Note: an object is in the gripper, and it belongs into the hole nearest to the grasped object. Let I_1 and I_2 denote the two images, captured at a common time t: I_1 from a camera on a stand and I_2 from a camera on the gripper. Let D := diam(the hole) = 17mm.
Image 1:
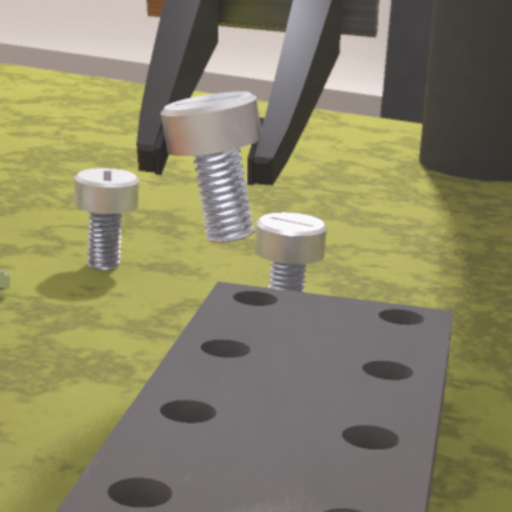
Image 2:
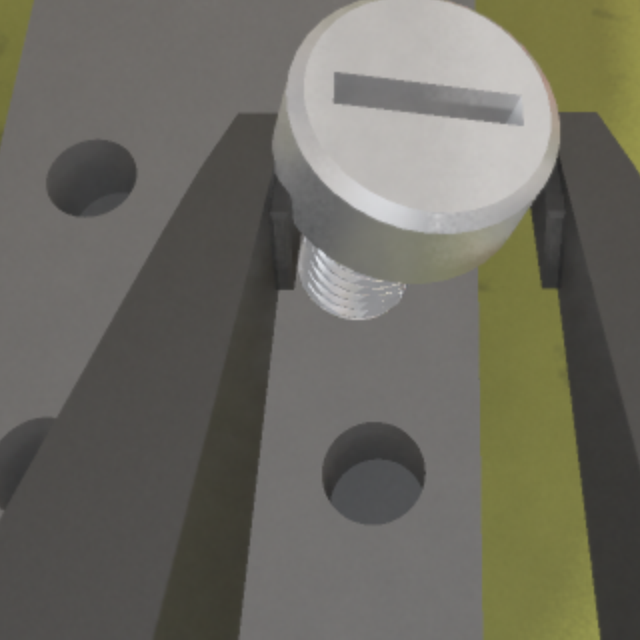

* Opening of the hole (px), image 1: x=225, y=348
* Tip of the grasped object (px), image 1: x=230, y=236
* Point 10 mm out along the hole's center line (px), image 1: x=227, y=320
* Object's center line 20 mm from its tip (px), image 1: x=220, y=175
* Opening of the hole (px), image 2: x=373, y=472
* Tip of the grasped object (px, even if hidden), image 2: x=352, y=270
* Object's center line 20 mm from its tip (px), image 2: x=382, y=203
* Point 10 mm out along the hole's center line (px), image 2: x=371, y=454
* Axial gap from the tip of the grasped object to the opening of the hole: 44 mm
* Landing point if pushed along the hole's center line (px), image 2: x=365, y=382
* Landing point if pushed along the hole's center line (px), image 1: x=221, y=365
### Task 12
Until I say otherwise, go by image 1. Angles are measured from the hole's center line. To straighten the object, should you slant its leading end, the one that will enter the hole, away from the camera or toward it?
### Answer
away
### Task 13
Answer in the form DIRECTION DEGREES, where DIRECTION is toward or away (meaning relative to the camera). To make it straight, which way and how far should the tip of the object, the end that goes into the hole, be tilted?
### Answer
away 3
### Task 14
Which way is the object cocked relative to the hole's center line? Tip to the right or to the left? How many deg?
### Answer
13 degrees right
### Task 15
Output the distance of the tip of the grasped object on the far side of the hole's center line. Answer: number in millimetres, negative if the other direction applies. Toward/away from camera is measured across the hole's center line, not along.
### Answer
-15
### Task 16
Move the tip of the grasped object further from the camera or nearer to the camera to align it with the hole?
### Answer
Further
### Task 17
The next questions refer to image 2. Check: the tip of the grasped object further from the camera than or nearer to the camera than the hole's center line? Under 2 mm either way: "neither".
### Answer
Further
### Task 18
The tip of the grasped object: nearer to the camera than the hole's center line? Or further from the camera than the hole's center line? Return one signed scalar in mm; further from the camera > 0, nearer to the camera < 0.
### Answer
16
